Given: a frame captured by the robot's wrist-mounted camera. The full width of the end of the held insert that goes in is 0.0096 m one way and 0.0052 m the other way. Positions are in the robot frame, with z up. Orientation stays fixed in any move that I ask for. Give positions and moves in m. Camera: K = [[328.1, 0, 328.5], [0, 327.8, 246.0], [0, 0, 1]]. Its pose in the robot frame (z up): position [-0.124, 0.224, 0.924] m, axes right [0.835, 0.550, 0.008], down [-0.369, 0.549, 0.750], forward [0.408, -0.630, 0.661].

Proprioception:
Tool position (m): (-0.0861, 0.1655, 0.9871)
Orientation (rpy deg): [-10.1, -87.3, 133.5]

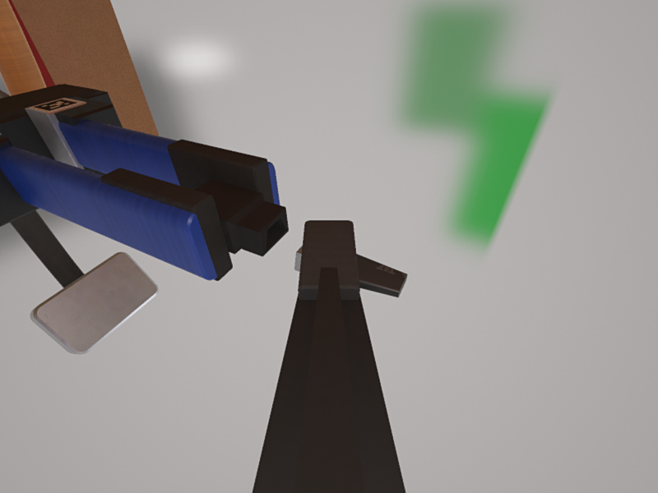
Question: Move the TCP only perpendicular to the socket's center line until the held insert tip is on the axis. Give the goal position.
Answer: (-0.0852, 0.1649, 0.9833)
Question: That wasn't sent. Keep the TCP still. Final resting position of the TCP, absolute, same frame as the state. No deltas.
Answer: (-0.0861, 0.1655, 0.9871)
